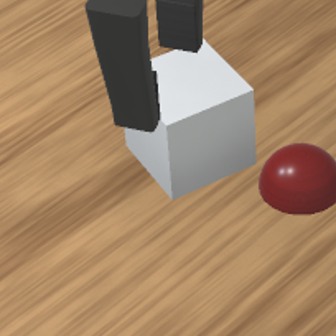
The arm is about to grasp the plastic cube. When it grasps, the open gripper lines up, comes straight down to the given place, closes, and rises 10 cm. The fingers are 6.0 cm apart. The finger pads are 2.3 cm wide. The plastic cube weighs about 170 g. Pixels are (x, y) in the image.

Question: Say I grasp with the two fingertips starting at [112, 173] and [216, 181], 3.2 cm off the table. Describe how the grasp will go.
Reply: The fingers miss it, and close on air.
